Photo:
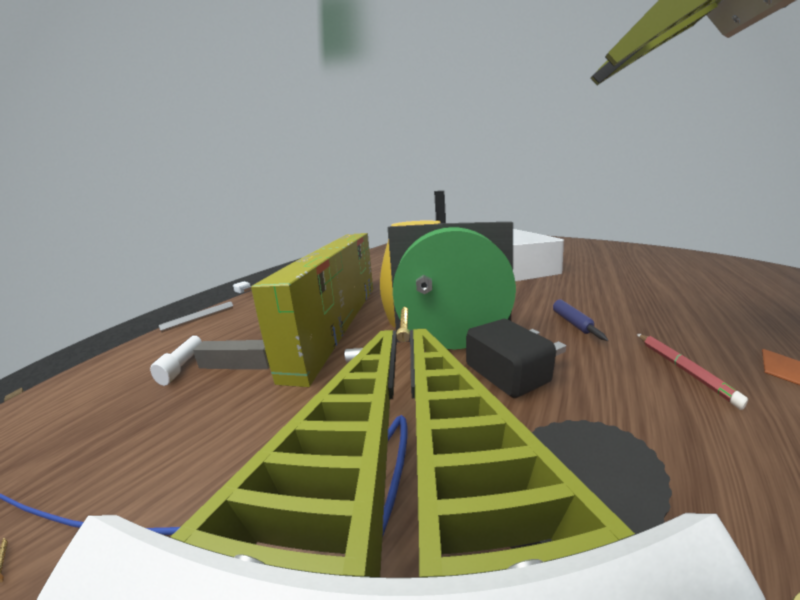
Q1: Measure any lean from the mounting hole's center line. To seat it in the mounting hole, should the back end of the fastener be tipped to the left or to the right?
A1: left

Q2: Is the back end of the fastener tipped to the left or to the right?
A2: right

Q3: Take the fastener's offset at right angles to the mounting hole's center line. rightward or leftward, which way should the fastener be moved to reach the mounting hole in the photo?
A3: rightward

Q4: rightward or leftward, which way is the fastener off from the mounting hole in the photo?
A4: leftward

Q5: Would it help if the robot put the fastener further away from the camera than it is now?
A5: No

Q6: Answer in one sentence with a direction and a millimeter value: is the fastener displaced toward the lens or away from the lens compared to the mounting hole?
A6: It is displaced 1 mm away from the lens.

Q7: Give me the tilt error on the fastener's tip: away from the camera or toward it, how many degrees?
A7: Toward the camera, 7°

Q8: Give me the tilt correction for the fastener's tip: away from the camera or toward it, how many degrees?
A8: Away from the camera, 7°
